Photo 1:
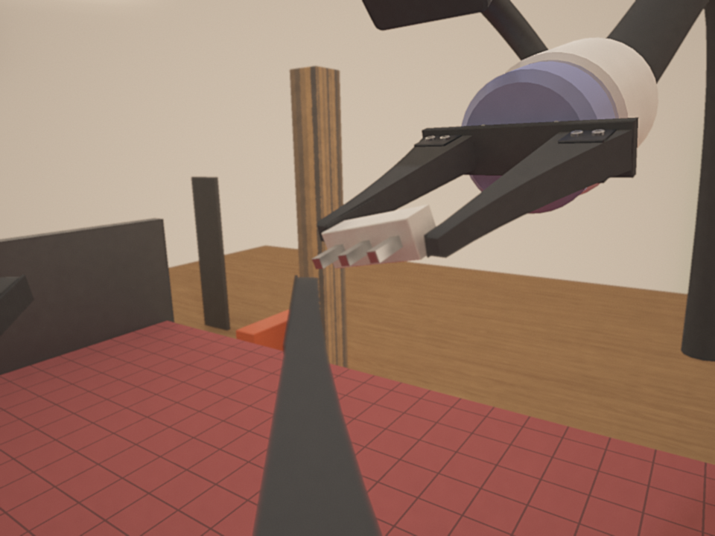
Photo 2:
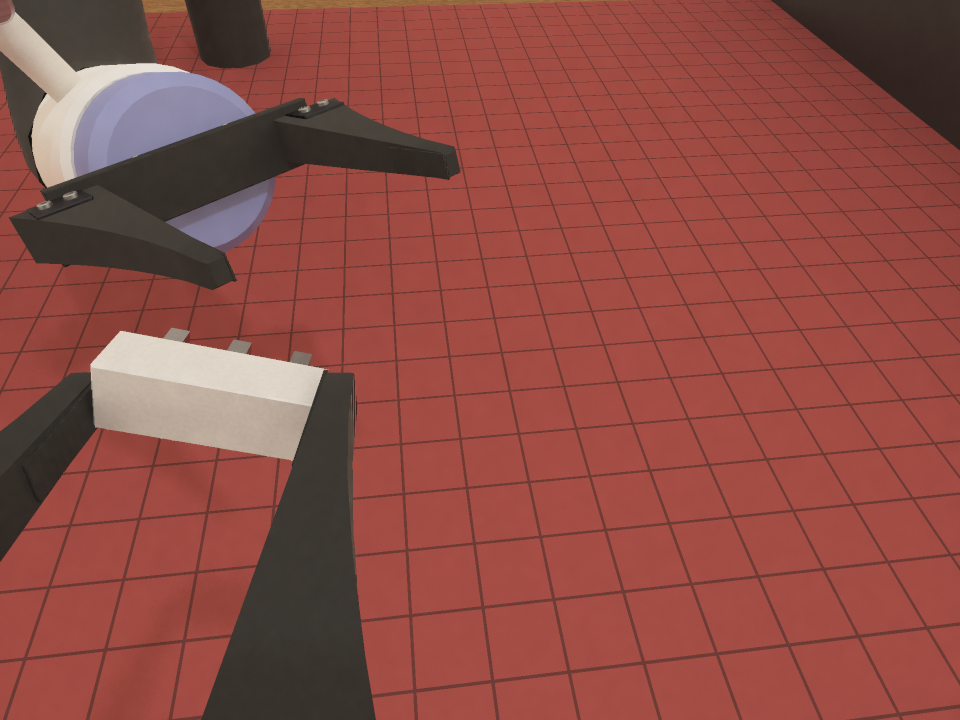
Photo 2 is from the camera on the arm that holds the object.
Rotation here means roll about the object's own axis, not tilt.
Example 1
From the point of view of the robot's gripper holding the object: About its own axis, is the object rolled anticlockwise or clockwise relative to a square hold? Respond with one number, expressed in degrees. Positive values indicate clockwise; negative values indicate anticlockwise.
+13

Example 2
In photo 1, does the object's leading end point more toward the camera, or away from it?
toward
